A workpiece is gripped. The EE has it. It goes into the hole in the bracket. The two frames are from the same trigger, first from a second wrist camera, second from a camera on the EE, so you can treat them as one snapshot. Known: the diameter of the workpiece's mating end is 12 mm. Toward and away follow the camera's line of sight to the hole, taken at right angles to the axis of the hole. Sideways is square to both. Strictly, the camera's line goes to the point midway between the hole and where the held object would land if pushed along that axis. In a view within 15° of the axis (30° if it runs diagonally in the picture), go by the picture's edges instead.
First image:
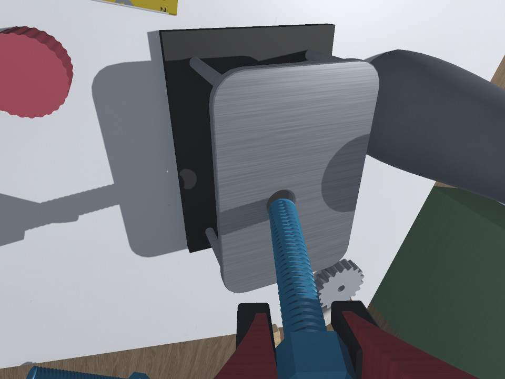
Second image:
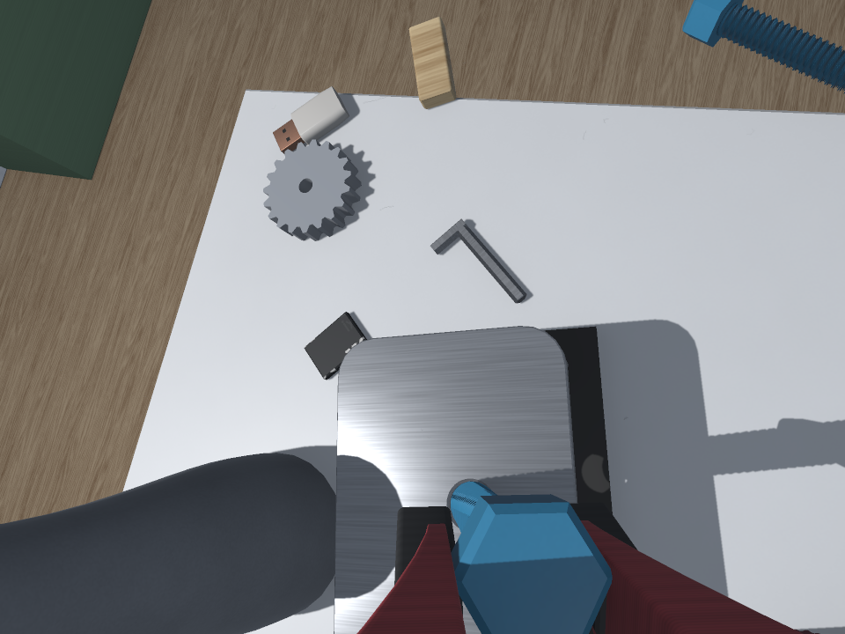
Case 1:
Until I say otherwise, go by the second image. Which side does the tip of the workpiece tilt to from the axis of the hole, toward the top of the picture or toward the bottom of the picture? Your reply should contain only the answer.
up

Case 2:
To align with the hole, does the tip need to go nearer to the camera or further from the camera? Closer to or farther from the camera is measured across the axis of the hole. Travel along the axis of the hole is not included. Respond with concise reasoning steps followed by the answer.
The second image: tip at (472, 503), hole at (471, 505)
The first image: tip at (282, 209), hole at (281, 203)
Let g be the gap along the axis, d the offset away from the second image's camera, and s the offset downward in the second image
s ≈ -0.3 mm
In the second image it looks -0.4 mm out along the axis: 0.27 g + 0.96 d = -0.4
In the first image it looks 2.2 mm out along the axis: 0.67 g + 0.18 d - 0.72 s = 2.2
Solving: g = 3.3 mm, d = -1.4 mm
=> further

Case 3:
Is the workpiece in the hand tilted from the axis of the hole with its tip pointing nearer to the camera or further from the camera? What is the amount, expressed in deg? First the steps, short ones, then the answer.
Tip at (472, 503)
50 mm back along its center line: (500, 538)
If it were straight, that would be at (405, 530)
The difference has a component of 80.7 px nearer to the camera
At about 5.25 px/mm, that's 80.7 / 5.25 = 15.4 mm
Its tail end leans asin(15.4 / 50) = 18° that way, so its tip points further from the camera
=> further, 18 degrees

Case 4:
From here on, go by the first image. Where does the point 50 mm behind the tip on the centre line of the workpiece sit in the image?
(299, 300)

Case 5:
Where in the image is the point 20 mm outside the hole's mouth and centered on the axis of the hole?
(303, 230)

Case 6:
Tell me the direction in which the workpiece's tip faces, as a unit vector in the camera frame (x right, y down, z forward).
[-0.02, -0.50, 0.87]

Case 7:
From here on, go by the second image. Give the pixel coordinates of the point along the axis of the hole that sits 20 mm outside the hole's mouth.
(450, 513)

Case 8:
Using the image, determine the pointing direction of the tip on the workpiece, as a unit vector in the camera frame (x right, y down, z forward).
[-0.01, 0.19, 0.98]

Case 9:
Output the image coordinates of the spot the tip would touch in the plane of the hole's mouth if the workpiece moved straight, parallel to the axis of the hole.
(474, 502)

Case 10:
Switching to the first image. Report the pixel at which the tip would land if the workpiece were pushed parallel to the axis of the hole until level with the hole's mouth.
(278, 205)
